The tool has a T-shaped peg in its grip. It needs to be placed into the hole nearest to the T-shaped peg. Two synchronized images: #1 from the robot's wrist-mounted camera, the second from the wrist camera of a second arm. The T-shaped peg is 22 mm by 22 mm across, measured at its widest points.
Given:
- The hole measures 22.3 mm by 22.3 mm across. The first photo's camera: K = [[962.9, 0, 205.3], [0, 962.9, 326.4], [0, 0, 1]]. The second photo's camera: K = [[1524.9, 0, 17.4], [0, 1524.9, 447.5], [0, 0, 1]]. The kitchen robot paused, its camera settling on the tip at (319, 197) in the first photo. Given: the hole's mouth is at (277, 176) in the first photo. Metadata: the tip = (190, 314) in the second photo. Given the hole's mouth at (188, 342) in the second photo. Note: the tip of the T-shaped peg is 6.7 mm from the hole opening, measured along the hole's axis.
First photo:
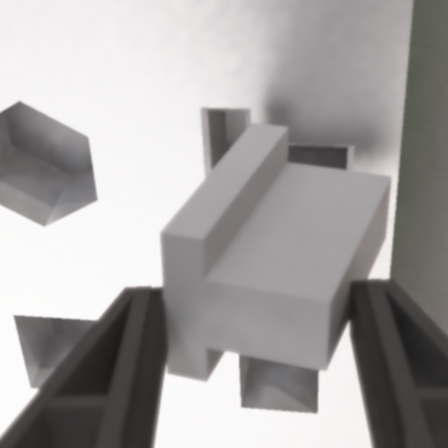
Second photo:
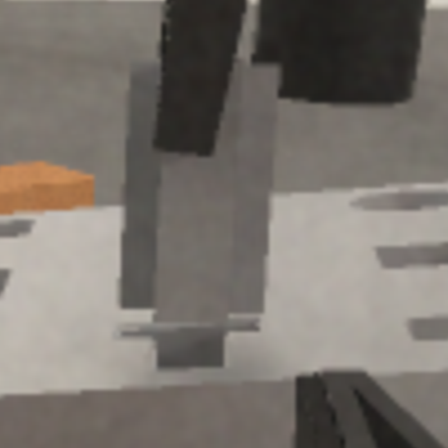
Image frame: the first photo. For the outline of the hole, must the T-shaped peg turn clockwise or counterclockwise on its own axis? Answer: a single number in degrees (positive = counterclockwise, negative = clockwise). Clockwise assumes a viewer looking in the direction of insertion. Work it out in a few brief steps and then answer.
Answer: Across its tip, its midline runs from (251, 187) to (389, 207)
Matched to the hole, that would run from (251, 188) to (389, 207)
So it's rolled about 0°
=> 0
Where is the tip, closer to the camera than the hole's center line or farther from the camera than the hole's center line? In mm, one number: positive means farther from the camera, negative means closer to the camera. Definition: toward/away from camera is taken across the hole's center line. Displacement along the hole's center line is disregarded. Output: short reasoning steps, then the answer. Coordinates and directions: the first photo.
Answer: The first photo: tip at (319, 197), hole at (277, 176)
The second photo: tip at (190, 314), hole at (188, 342)
Let g be the gap along the axis, d the offset away from the first photo's camera, and s the offset to the right in the first photo
s ≈ 7.1 mm
In the first photo it looks 1.9 mm out along the axis: 0.53 g + 0.85 d - 0.04 s = 1.9
In the second photo it looks 4.1 mm out along the axis: 0.95 g + 0.05 d - 0.31 s = 4.1
Solving: g = 6.7 mm, d = -1.6 mm
=> -1.6
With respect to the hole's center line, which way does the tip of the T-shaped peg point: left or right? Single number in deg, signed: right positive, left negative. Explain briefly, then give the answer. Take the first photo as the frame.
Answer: Tip at (319, 197)
30 mm back along its center line: (260, 294)
If it were straight, that would be at (302, 320)
The difference has a component of 45.9 px left
At about 7.56 px/mm, that's 45.9 / 7.56 = 6.1 mm
Its tail end leans asin(6.1 / 30) = 12° that way, so its tip points right
=> 12
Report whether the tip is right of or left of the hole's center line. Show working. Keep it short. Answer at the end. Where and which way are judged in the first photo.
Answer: Tip at (319, 197), hole at (277, 176)
Gap along the axis ≈ 6.7 mm
Pushed straight in, it lands at (322, 174)
Its miss has a component of 43.6 px right
Scale that way ≈ 6.18 px/mm
Offset = 43.6 / 6.18 = 7.1 mm
=> right
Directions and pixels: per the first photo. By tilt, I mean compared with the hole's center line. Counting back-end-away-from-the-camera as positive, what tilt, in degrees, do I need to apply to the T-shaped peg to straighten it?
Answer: 5 degrees
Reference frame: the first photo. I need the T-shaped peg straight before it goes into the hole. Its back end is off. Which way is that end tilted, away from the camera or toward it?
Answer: Toward the camera.
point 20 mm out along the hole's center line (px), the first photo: (263, 248)
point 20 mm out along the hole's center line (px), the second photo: (180, 216)
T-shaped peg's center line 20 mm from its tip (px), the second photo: (198, 178)
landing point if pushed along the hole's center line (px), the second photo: (192, 357)
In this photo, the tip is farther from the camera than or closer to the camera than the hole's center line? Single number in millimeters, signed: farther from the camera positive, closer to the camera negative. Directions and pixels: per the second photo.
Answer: -7.2
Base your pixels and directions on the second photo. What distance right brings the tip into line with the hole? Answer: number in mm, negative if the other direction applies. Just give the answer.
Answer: -0.6
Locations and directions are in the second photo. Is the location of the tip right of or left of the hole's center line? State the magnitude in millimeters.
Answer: right, 0.6 mm
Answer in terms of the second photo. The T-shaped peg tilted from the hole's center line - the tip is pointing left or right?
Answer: left
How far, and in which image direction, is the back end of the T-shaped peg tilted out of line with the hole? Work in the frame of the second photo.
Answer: 7° to the right
